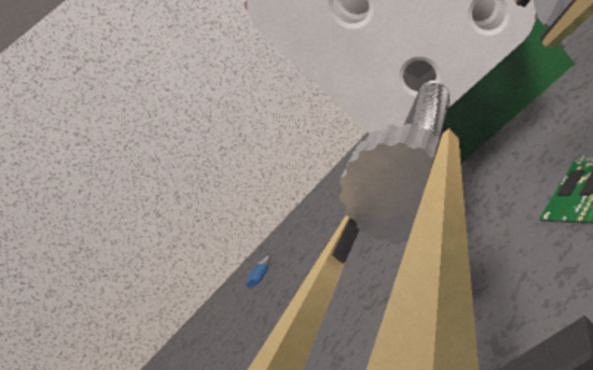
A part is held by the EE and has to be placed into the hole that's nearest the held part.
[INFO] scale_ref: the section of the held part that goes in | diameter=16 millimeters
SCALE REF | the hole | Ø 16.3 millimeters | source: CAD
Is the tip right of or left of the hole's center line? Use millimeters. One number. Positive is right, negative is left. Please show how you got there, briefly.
Tip at [434, 96], hole at [419, 76]
Gap along the axis ≈ 4.4 mm
Pushed straight in, it lands at [433, 93]
Its miss has a component of 13.0 px right
Scale that way ≈ 2.05 px/mm
Offset = 13.0 / 2.05 = 6.3 mm
Answer: 6.3
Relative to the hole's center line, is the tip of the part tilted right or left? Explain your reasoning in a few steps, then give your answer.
Tip at [434, 96]
50 mm back along its center line: [419, 137]
If it were straight, that would be at [441, 129]
The difference has a component of 22.3 px left
At about 2.5 px/mm, that's 22.3 / 2.5 = 8.9 mm
Its rear end leans asin(8.9 / 50) = 10° that way, so its tip points right
Answer: Right
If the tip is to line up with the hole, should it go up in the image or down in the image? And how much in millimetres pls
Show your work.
Tip at [434, 96], hole at [419, 76]
Gap along the axis ≈ 4.4 mm
Pushed straight in, it lands at [433, 93]
Its miss has a component of 17.2 px down in the image
Scale that way ≈ 1.98 px/mm
Offset = 17.2 / 1.98 = 8.7 mm
Answer: 8.7 mm up
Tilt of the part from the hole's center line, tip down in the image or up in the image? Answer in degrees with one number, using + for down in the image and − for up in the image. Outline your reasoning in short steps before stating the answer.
Tip at [434, 96]
50 mm back along its center line: [419, 137]
If it were straight, that would be at [441, 129]
The difference has a component of 7.1 px down in the image
At about 2.33 px/mm, that's 7.1 / 2.33 = 3.0 mm
Its rear end leans asin(3.0 / 50) = 3° that way, so its tip points up in the image
Answer: -3
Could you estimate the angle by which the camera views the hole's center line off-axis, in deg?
14
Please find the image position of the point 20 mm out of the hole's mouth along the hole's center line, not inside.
[421, 87]
